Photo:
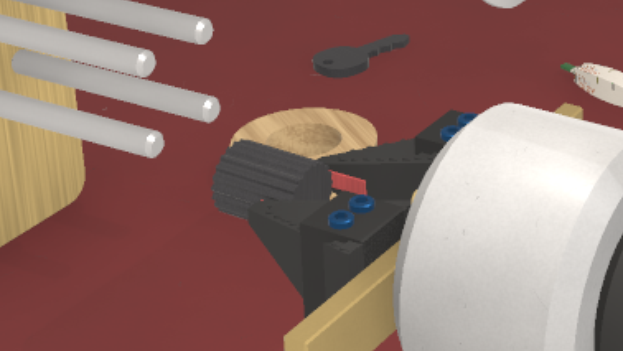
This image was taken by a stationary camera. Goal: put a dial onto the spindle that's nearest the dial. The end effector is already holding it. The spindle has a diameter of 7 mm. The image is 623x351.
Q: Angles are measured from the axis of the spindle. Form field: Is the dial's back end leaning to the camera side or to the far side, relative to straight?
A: The back end leans 3.2° to the far side.
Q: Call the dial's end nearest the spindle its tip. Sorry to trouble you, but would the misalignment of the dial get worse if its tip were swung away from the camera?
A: No
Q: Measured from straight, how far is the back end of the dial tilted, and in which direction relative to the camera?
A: 3.2°, away from the camera
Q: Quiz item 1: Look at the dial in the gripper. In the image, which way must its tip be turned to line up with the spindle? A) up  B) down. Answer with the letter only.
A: B
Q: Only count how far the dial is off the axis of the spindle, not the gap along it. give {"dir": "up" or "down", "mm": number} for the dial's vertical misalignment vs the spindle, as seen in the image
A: {"dir": "down", "mm": 2}
